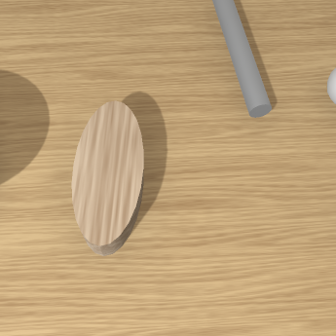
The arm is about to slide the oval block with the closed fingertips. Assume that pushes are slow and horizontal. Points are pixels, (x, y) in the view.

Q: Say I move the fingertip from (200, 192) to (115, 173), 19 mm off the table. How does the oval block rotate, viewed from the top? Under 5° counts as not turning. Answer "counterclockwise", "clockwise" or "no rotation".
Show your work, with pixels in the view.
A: In the view, it goes mostly left.
The center of mass is at (109, 174).
The push's line passes through the center of mass.
Pushing left, through the center of mass, slides it with almost no turn.
Answer: no rotation
